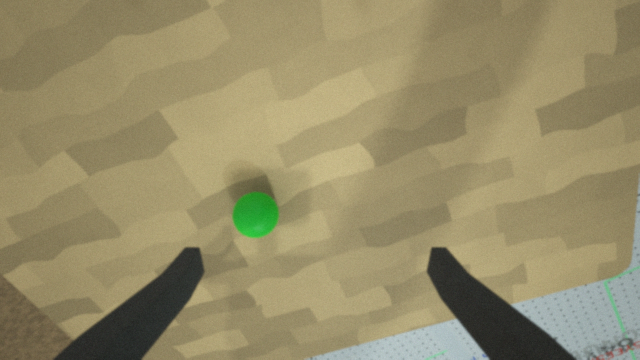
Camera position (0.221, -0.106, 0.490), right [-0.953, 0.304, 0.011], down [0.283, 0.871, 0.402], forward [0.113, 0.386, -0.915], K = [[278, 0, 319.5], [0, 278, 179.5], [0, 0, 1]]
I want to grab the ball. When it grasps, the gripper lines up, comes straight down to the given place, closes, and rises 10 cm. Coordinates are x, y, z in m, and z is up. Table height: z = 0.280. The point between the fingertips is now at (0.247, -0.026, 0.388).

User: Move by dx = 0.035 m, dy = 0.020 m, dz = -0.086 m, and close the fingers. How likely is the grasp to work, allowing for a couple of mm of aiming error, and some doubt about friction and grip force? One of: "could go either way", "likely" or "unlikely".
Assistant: could go either way

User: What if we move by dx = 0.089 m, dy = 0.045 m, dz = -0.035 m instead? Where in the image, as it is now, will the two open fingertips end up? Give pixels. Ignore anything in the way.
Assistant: (134, 309) and (288, 308)

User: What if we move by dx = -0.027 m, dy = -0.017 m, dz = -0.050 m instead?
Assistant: (263, 168) and (439, 169)
